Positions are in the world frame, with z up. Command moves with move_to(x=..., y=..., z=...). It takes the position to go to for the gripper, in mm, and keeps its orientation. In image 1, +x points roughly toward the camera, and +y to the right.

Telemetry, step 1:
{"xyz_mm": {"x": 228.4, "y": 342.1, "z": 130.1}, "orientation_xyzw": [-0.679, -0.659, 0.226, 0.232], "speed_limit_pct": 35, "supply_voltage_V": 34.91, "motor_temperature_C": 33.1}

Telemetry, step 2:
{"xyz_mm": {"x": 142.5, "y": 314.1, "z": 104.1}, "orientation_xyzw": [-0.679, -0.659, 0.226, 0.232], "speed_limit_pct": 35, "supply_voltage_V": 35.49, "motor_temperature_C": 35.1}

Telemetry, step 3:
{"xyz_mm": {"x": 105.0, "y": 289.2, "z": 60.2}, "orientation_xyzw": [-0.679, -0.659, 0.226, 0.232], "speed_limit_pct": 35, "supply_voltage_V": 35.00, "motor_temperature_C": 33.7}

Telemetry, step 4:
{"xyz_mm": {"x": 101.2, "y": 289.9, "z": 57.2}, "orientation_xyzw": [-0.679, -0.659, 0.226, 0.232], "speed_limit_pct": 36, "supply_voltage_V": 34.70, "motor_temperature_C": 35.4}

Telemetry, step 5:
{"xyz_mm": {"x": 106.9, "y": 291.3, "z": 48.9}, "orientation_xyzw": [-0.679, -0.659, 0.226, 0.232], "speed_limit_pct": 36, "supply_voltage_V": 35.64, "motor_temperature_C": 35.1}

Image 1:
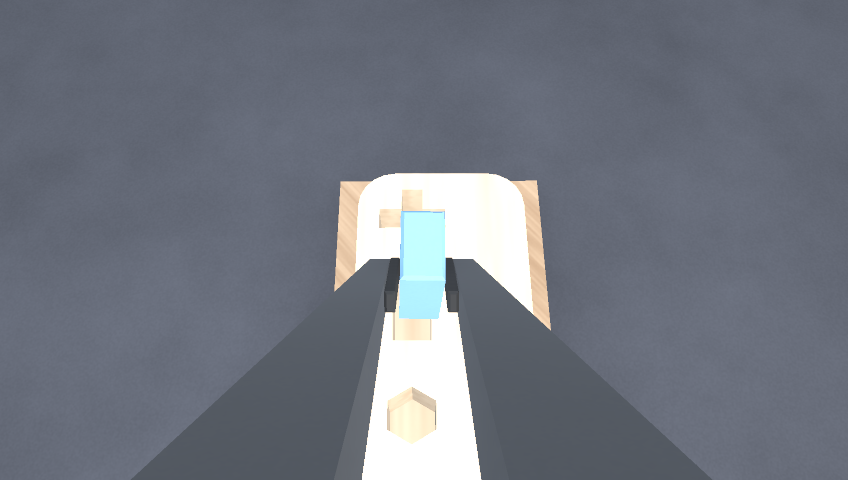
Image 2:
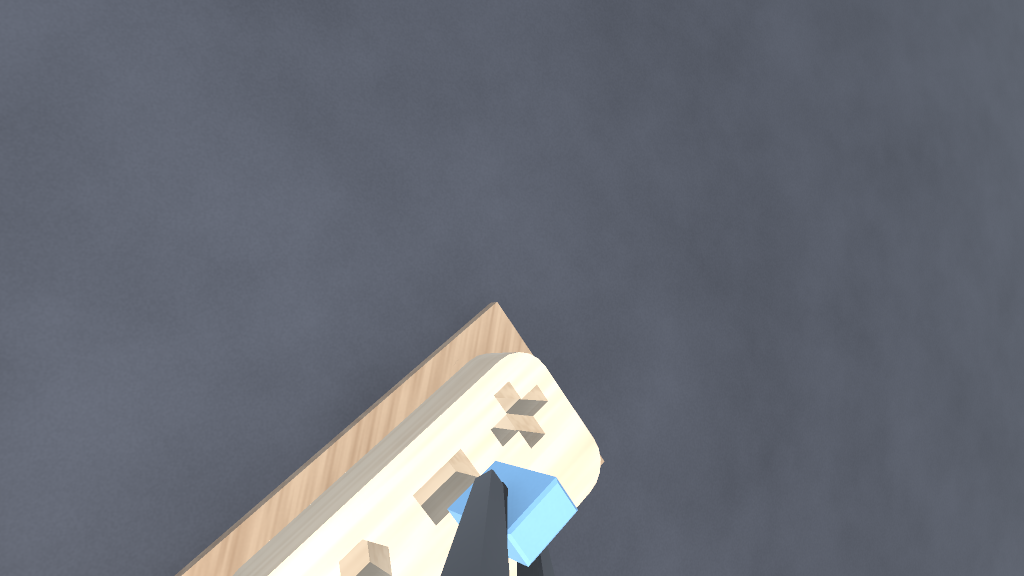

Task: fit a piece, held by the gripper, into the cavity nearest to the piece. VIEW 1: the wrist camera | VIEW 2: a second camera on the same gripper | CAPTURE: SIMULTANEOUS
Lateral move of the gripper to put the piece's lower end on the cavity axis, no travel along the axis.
move_to(x=107.5, y=289.4, z=48.9)
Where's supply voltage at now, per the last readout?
35.64 V
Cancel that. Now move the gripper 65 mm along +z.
move_to(x=106.9, y=291.3, z=113.9)
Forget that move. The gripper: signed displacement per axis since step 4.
{"x": 5.7, "y": 1.4, "z": -8.3}
